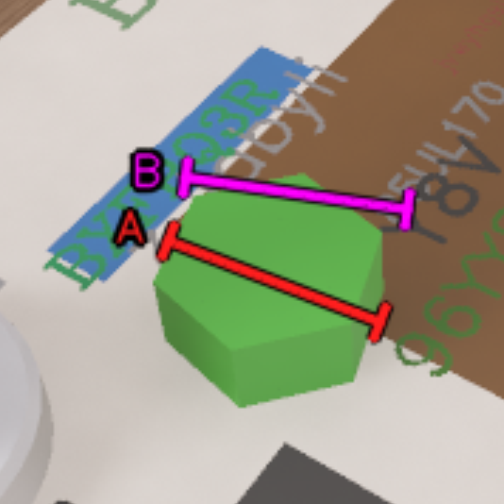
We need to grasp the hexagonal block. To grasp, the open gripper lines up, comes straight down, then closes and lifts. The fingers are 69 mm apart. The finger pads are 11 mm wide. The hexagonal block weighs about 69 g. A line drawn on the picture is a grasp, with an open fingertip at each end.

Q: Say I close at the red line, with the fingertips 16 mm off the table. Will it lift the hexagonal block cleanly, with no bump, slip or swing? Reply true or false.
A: true
